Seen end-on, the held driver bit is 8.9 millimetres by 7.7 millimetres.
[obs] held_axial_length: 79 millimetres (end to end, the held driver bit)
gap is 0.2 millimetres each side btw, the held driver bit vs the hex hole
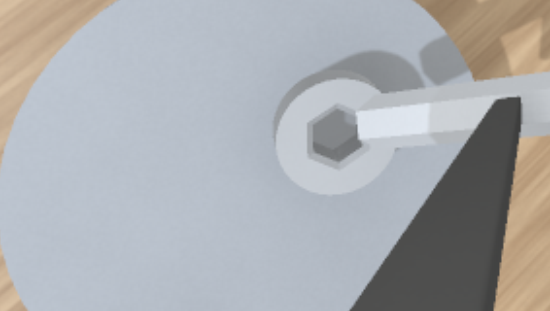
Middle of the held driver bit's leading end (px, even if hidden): [374, 122]
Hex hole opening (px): [338, 136]
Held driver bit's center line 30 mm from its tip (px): [505, 108]
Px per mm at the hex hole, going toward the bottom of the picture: 5.8
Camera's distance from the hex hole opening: 16.8 cm

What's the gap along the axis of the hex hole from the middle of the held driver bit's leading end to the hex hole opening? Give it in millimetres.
Hard to tell from nearly end-on: probably 5 to 22 mm. A look from the side would help.
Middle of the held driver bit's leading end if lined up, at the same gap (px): [344, 148]
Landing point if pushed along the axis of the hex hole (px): [367, 111]

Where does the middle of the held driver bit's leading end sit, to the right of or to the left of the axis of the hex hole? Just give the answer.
Right

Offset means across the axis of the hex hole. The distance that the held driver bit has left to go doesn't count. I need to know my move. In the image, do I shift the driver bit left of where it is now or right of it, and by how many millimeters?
Left of it, 4.7 mm

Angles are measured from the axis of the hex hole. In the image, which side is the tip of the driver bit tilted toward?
Left

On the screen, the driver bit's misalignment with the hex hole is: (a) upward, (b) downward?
(a) upward

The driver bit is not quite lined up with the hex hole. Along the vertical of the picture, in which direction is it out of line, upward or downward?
Upward

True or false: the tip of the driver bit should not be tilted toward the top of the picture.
False

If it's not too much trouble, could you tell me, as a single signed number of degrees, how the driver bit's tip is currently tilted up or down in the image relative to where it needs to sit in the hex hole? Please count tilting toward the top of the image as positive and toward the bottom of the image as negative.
-11°
